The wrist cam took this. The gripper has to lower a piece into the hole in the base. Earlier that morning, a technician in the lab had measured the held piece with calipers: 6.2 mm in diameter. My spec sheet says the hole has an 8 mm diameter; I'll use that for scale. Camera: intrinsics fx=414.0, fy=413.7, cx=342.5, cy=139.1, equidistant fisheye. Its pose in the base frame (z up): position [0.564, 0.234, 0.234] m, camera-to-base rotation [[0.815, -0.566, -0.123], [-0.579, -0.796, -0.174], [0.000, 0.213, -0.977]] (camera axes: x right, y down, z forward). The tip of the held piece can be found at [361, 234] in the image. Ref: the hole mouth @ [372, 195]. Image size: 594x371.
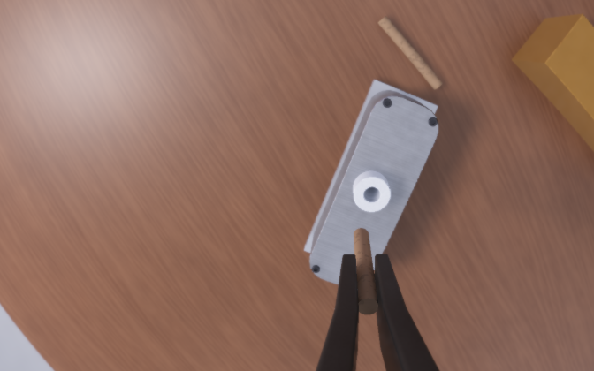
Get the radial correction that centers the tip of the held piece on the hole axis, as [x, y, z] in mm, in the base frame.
[7.3, -1.6, 0.0]
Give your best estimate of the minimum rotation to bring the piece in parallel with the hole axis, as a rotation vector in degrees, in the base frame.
[0, 0, 0]
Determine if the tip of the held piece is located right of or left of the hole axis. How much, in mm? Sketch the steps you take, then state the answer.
Tip at [361, 234], hole at [372, 195]
Gap along the axis ≈ 38.4 mm
Pushed straight in, it lands at [357, 200]
Its miss has a component of 15.1 px left
Scale that way ≈ 2.07 px/mm
Offset = 15.1 / 2.07 = 7.3 mm
So: 7.3 mm left
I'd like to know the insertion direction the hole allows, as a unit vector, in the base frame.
[0.00, 0.00, -1.00]
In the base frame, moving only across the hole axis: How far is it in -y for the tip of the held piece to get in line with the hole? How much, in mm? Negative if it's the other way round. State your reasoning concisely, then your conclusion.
Move right ≈ 7.3 mm, along [0.89, -0.45, 0.00]
Move away from the camera ≈ -1.9 mm, along [-0.45, -0.89, 0.00]
y: 7.3 × -0.45 + -1.9 × -0.89 = -1.6 mm
So: 1.6
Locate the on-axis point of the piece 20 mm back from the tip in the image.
[363, 259]
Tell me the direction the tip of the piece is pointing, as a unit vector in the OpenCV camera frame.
[0.00, -0.21, 0.98]
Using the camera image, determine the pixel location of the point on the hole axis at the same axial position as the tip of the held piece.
[378, 228]
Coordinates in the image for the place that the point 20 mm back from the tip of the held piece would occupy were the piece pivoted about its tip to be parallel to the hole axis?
[363, 259]
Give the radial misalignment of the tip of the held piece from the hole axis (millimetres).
7.5
